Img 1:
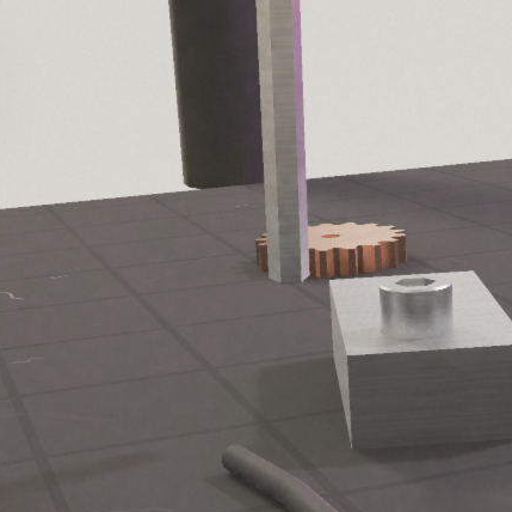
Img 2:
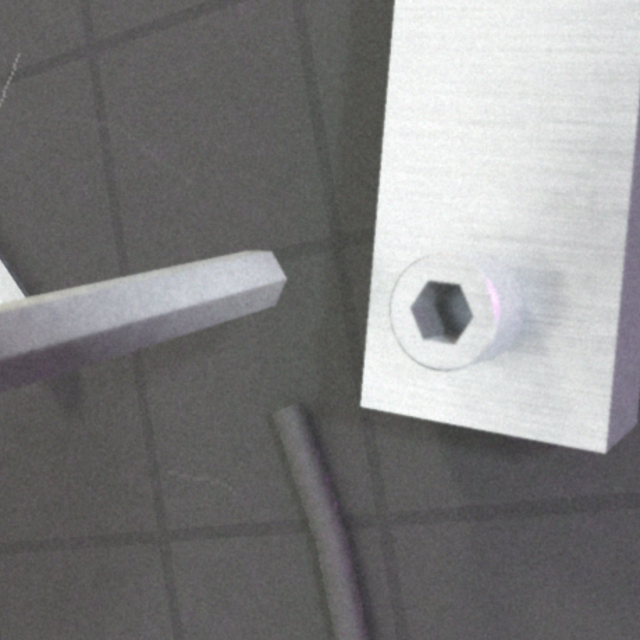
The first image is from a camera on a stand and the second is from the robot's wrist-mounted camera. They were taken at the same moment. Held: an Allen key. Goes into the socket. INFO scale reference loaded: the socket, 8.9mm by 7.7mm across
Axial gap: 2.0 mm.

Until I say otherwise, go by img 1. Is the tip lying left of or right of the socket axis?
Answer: Left

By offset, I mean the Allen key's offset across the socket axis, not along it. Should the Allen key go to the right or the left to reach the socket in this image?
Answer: The right

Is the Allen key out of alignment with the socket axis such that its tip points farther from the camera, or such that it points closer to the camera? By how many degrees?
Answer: 6.2° farther

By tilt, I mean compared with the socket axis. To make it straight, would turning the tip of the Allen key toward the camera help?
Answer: Yes

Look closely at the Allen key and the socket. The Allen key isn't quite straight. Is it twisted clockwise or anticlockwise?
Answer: anticlockwise

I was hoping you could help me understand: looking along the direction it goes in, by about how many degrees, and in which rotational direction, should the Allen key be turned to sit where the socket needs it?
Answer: 5.5° clockwise
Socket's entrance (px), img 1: (415,282)
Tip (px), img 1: (289,279)
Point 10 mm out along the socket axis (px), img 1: (413,234)
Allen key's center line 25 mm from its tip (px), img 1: (284,158)
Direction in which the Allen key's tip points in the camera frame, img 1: [0.02, 0.93, 0.36]
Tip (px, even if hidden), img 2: (262,277)
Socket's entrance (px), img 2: (441,312)
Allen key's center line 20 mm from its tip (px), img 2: (160,304)
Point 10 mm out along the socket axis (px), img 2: (406,319)
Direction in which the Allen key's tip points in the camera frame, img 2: [0.37, -0.11, 0.92]
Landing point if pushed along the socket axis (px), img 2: (270,277)
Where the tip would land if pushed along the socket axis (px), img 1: (289,288)
